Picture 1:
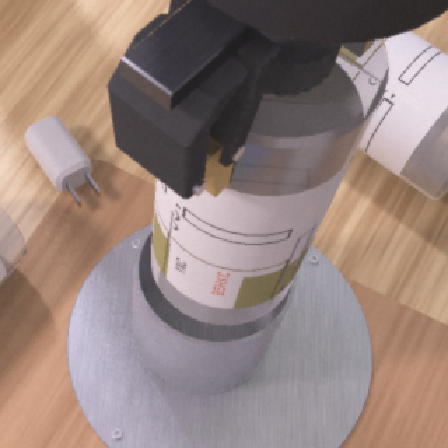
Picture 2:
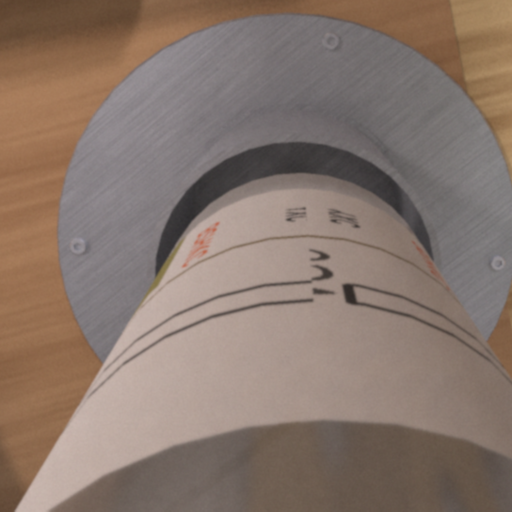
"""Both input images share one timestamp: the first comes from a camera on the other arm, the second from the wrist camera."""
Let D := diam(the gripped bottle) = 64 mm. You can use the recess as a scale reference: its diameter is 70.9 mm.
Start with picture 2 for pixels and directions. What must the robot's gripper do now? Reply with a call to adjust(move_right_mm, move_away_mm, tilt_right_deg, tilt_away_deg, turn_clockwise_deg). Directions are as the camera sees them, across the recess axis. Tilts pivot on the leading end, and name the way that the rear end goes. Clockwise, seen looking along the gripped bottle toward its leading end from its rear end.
adjust(-0.5, -1.8, 0, 0, 0)
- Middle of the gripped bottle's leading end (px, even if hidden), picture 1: (222, 261)
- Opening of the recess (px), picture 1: (215, 270)
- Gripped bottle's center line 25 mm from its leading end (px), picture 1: (229, 232)
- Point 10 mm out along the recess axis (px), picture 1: (218, 260)
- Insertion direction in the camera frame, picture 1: [-0.01, 0.35, 0.94]
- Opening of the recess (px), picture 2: (297, 280)
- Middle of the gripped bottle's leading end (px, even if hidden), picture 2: (300, 302)
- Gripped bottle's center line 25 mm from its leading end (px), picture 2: (301, 350)
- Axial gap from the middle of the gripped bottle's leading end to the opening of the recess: 10.5 mm
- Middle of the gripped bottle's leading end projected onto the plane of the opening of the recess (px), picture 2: (299, 287)
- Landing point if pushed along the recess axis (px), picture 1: (219, 272)
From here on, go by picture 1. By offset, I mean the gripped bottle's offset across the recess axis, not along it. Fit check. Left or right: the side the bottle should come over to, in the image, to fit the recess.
Left
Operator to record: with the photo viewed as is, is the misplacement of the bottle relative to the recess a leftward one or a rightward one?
Rightward
